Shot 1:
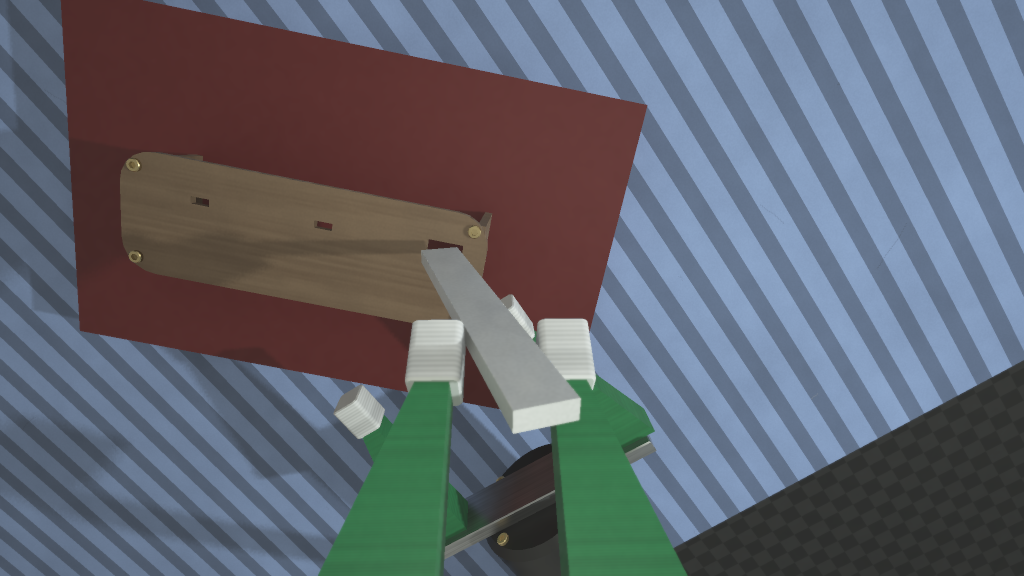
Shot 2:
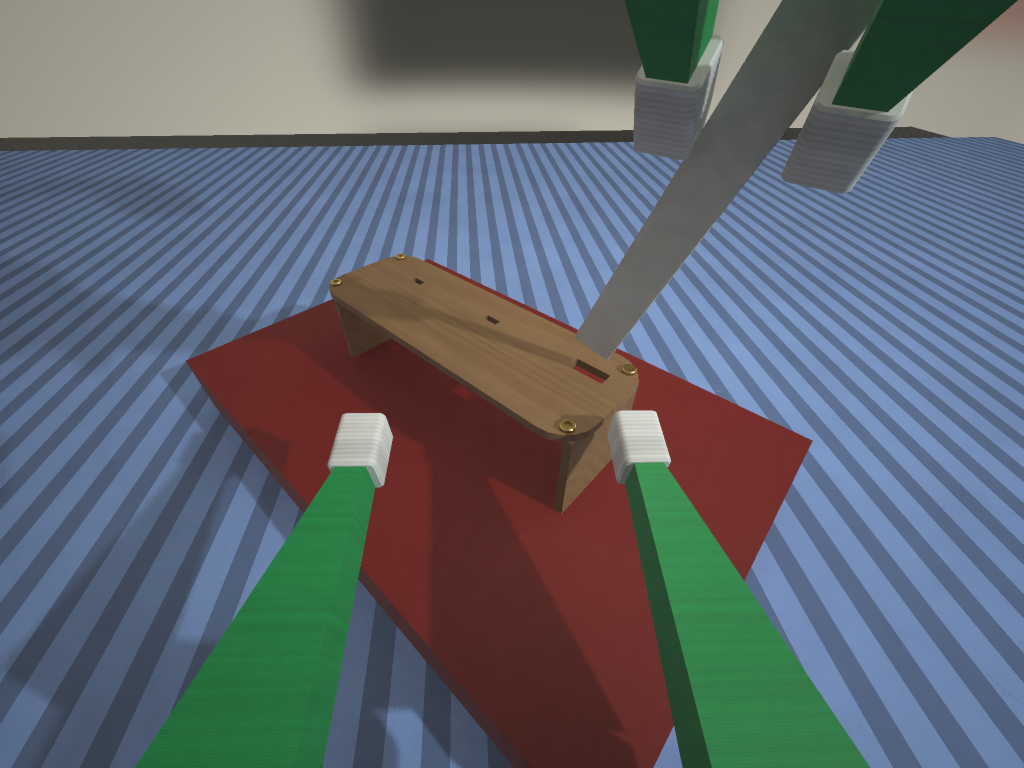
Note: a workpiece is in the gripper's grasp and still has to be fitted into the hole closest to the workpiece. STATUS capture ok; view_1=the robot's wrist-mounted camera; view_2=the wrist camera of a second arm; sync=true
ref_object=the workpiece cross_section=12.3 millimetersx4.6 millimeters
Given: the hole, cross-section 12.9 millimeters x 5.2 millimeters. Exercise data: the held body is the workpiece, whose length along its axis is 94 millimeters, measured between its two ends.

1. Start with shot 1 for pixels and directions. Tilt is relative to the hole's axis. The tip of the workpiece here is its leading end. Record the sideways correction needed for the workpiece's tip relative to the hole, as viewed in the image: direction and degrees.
Right, 20.4°
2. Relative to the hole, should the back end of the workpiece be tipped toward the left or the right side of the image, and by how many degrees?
Toward the left side, 20.4 degrees
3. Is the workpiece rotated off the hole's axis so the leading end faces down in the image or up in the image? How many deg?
Up, 5.0°
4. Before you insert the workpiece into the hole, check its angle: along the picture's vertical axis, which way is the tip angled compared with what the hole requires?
Up
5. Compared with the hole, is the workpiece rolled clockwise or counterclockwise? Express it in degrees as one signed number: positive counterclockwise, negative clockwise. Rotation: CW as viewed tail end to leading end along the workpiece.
11.0
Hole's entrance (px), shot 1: [444, 249]
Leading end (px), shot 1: [439, 255]
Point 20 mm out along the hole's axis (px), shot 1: [434, 262]
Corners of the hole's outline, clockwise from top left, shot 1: [427, 238], [463, 245], [461, 259], [425, 253]
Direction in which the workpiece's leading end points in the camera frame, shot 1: [-0.33, -0.35, 0.88]
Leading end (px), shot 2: [593, 344]
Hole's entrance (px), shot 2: [589, 370]
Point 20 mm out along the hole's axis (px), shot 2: [597, 317]
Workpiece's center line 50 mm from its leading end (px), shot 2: [693, 201]
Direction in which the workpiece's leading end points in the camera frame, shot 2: [-0.26, 0.52, 0.81]
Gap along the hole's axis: 10.4 mm
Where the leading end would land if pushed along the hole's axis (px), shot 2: [589, 370]
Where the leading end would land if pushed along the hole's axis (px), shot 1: [444, 248]
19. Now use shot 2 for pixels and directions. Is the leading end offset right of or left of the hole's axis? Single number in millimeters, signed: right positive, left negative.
0.1
